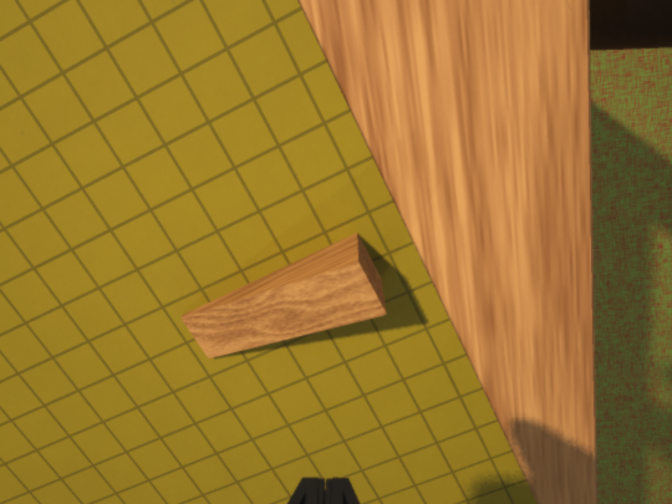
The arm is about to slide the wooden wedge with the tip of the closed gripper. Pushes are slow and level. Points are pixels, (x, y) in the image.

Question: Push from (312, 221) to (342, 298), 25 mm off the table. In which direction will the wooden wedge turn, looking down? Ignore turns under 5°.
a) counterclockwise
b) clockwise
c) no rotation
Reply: b
